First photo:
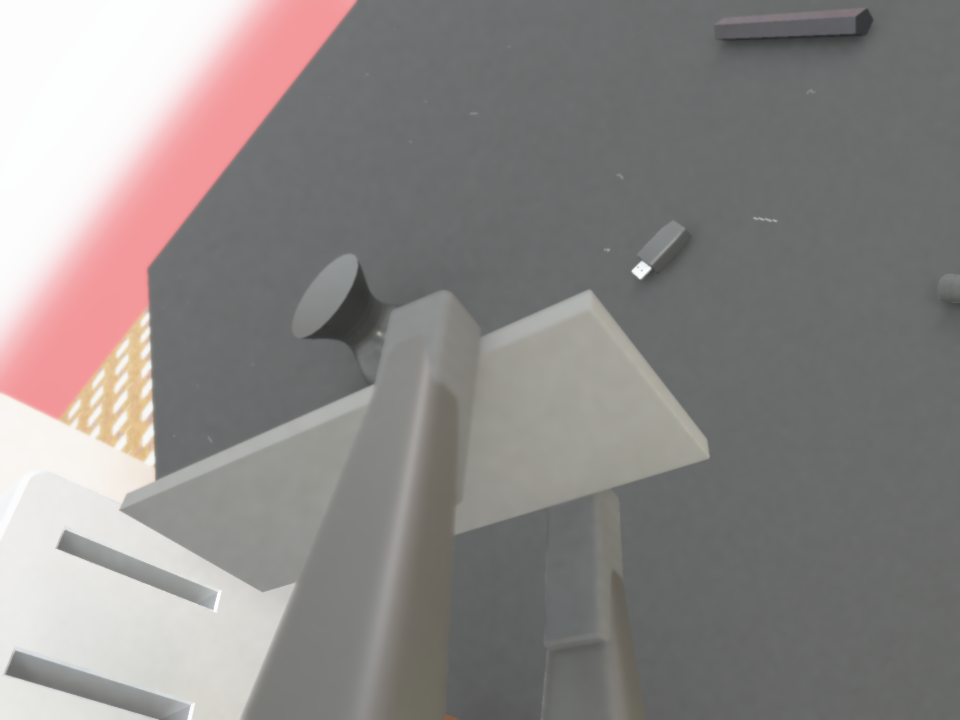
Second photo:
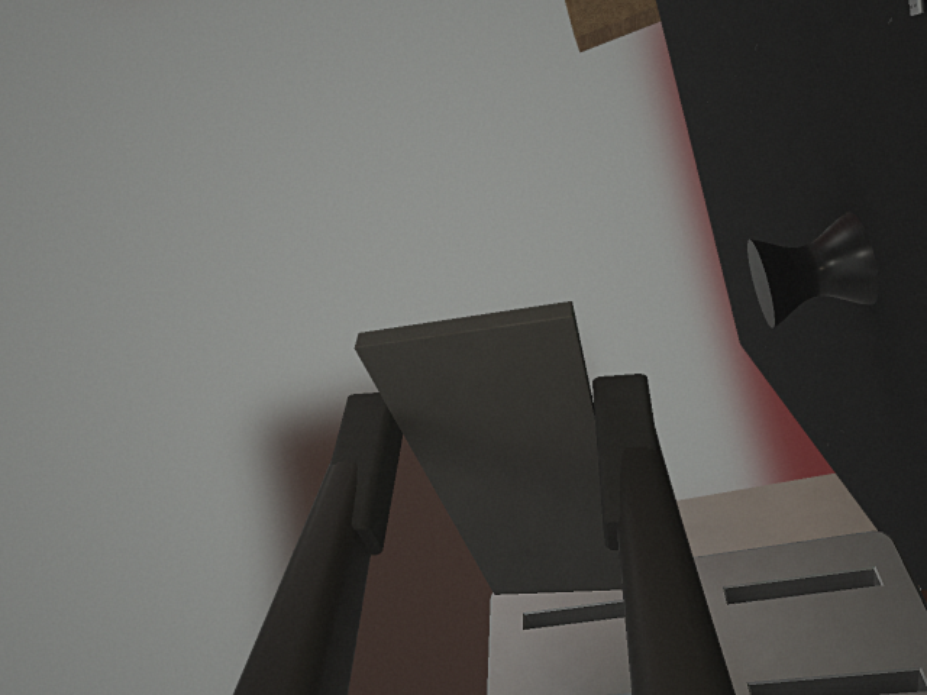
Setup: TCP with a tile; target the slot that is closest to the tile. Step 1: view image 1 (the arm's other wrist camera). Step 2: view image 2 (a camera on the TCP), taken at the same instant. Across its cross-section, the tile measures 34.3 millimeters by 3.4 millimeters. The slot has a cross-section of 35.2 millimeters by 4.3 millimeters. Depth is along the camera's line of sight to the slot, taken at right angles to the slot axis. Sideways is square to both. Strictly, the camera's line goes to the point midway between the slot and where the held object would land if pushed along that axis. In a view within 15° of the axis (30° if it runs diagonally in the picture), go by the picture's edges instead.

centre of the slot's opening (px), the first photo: (144, 571)
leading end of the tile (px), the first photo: (197, 546)
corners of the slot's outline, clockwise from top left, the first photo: (66, 528), (219, 591), (214, 609), (58, 547)
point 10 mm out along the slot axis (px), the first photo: (170, 553)
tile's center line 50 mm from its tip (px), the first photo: (399, 473)
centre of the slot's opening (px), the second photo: (584, 613)
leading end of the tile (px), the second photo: (561, 585)
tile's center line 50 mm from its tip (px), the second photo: (520, 480)
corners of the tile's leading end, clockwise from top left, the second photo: (495, 582), (629, 576), (631, 589), (494, 595)
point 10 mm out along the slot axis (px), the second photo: (574, 595)
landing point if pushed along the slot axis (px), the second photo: (583, 625)
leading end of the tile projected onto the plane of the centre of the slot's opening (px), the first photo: (137, 585)
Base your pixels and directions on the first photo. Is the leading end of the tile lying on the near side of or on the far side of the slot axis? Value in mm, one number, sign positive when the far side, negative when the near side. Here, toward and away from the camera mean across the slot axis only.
-3
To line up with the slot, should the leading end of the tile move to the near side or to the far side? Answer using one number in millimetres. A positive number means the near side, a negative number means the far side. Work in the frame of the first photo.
-3
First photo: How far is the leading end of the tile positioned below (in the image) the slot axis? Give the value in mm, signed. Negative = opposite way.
+2
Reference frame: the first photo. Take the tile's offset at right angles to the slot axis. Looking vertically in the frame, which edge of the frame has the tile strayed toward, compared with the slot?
The bottom edge
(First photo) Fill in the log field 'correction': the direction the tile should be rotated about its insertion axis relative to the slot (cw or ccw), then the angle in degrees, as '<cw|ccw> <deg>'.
ccw 2
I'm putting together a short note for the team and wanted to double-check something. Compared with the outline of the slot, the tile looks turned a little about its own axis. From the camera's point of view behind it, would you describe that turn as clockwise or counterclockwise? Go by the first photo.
Clockwise
